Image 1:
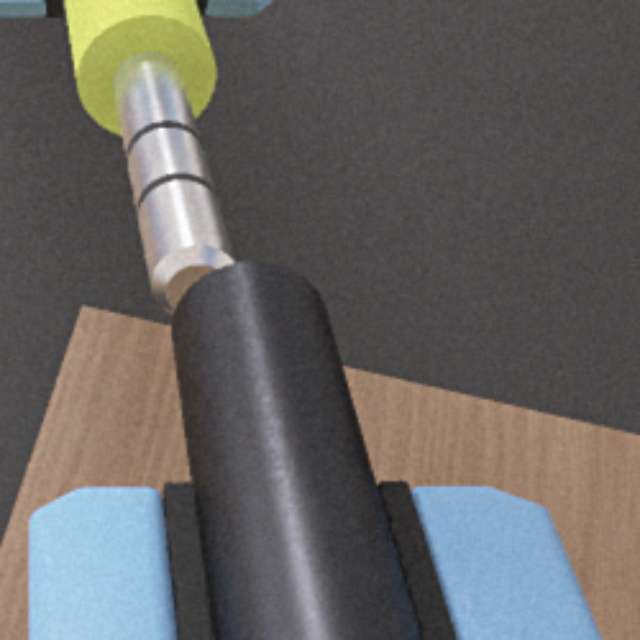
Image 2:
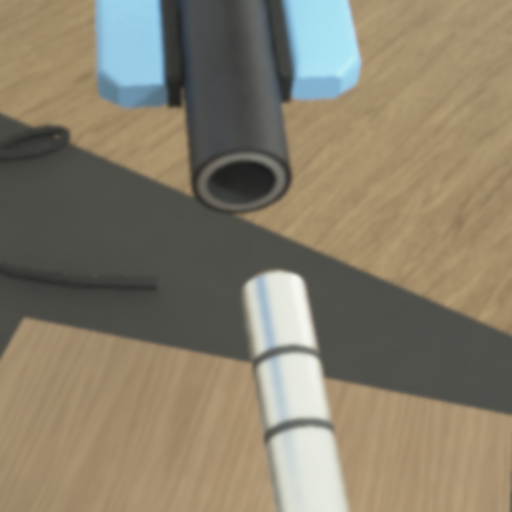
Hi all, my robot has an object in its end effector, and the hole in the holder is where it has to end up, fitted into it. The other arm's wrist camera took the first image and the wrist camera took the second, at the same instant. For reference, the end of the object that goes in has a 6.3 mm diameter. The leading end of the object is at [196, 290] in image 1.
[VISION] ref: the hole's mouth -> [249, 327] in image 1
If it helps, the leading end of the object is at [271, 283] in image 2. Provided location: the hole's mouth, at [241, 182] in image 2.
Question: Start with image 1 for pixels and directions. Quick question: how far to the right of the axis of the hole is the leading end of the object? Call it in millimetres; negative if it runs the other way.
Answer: -3.1

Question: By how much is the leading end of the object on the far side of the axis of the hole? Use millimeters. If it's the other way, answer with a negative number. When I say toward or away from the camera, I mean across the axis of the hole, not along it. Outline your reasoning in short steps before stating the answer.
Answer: Image 1: tip at [196, 290], hole at [249, 327]
Image 2: tip at [271, 283], hole at [241, 182]
Let g be the gap along the axis, d the offset away from image 1's camera, and s the offset to the right in image 1
s ≈ -3.1 mm
In image 1 it looks 3.1 mm out along the axis: 0.63 g - 0.77 d - 0.02 s = 3.1
In image 2 it looks 10.2 mm out along the axis: 0.77 g + 0.61 d - 0.18 s = 10.2
Solving: g = 9.5 mm, d = 3.8 mm
Answer: +3.8

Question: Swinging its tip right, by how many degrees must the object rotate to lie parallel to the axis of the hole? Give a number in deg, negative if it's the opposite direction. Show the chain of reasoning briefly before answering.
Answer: Tip at [196, 290]
30 mm back along its center line: [146, 77]
If it were straight, that would be at [161, 77]
The difference has a component of 14.9 px left
At about 11.13 px/mm, that's 14.9 / 11.13 = 1.3 mm
Its back end leans asin(1.3 / 30) = 2° that way, so its tip points right
Answer: -2
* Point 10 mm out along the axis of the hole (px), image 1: [230, 233]
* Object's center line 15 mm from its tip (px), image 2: [296, 419]
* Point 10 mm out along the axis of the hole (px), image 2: [250, 263]
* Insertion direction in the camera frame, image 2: [-0.05, -0.82, 0.57]
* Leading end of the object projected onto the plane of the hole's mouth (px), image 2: [262, 208]
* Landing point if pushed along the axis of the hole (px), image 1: [212, 382]
